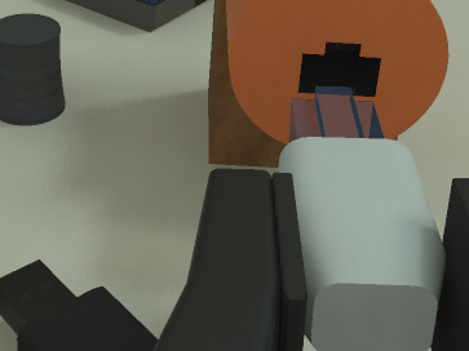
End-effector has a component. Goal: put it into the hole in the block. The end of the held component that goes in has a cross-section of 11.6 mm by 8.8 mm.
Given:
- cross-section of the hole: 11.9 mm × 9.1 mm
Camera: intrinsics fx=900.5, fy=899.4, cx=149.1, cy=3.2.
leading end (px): [330, 118]
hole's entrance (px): [339, 75]
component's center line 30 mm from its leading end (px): [359, 258]
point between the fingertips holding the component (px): [362, 255]
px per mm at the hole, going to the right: 6.6
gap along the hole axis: 9 mm
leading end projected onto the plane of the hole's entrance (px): [322, 85]
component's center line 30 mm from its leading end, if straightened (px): [362, 258]

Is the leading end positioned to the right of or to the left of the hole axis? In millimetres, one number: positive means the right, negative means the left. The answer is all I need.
-3

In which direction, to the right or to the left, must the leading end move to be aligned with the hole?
right

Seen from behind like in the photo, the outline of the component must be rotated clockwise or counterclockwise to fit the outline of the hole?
clockwise

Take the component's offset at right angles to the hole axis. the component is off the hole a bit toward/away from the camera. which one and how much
away, 1 mm

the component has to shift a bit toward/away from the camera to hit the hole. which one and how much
toward, 1 mm

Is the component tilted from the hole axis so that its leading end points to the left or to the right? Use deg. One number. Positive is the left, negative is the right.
-1
